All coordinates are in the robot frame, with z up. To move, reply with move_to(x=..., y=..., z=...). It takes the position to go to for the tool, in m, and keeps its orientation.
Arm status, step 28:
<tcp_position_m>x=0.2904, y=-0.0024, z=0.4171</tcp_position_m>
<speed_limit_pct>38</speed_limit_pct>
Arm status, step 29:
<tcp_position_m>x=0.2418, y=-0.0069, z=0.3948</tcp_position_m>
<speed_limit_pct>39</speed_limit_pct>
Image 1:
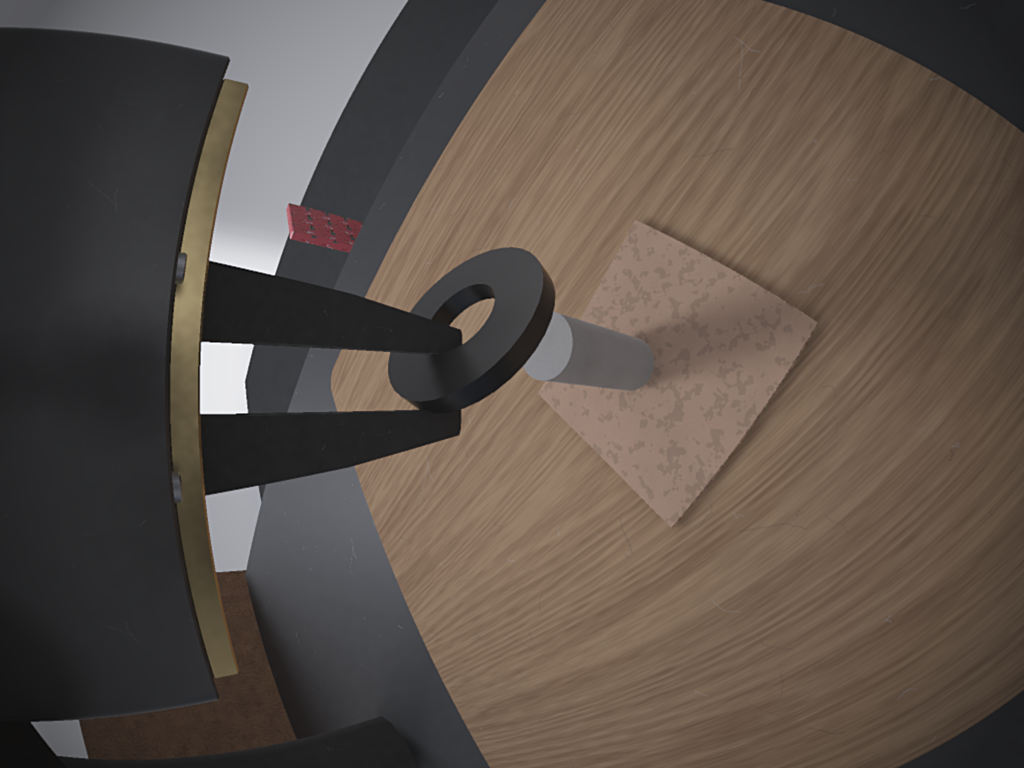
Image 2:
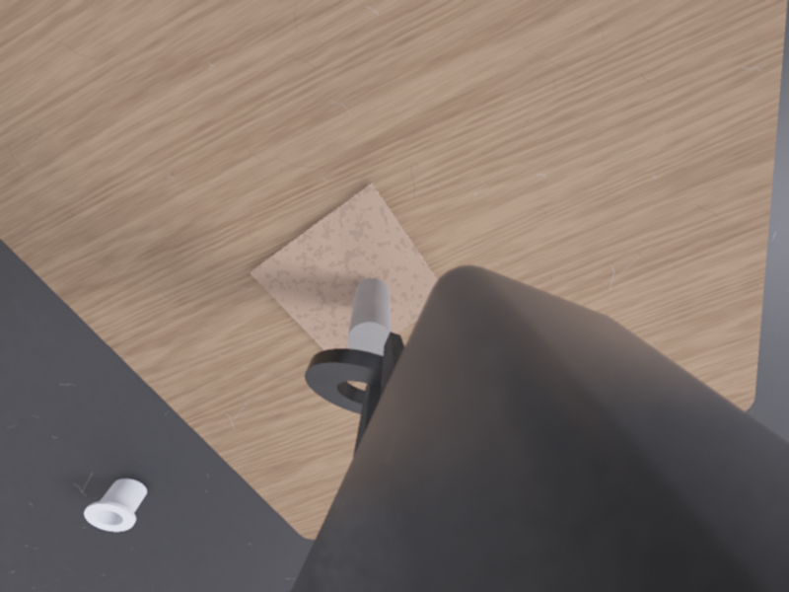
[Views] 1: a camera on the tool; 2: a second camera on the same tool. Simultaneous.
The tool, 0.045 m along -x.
move_to(x=0.1968, y=-0.0069, z=0.3948)
